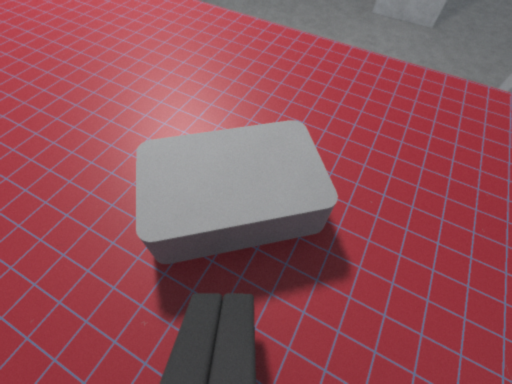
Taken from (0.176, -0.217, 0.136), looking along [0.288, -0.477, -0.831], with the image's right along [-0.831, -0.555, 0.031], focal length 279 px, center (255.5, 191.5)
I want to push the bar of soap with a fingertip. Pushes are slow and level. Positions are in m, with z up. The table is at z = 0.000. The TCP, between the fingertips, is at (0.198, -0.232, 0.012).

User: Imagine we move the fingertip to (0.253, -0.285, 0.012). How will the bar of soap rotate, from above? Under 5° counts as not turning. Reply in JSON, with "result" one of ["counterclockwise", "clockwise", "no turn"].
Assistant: {"result": "clockwise"}

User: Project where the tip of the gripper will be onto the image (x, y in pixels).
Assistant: (203, 167)

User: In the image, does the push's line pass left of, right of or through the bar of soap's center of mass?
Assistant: Left of it
